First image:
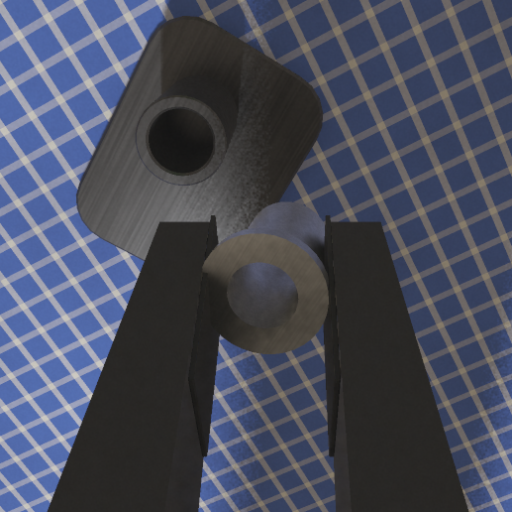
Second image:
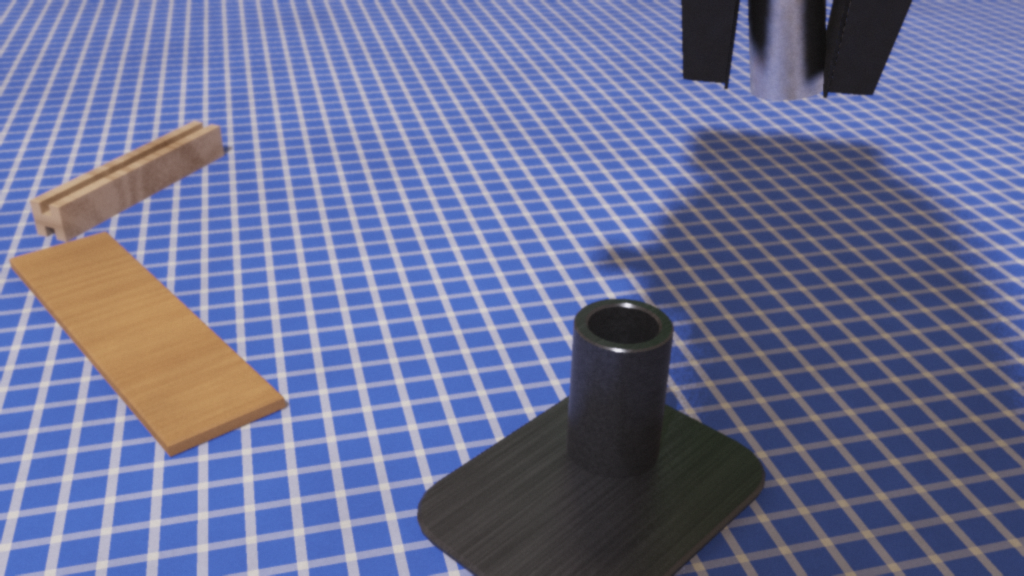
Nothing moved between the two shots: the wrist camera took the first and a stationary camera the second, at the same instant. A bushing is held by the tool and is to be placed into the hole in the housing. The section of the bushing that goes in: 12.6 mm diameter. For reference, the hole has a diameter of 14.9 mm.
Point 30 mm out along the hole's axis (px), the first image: (155, 178)
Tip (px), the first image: (288, 240)
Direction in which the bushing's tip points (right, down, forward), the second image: [0.14, 0.87, 0.47]
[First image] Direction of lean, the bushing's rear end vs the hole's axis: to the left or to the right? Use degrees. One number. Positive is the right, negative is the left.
-10
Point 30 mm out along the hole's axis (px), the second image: (635, 191)
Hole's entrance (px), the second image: (623, 322)
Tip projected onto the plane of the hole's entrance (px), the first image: (289, 155)
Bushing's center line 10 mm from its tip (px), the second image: (787, 31)
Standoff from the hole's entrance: 0.0539 m
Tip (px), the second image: (787, 88)
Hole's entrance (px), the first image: (180, 142)
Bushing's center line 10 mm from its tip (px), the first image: (276, 266)
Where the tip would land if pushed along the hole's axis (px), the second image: (745, 346)
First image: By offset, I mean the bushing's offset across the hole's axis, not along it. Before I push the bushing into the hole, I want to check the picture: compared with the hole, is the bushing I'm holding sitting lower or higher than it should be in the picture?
lower
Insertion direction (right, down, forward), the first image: [0.00, -0.39, 0.92]
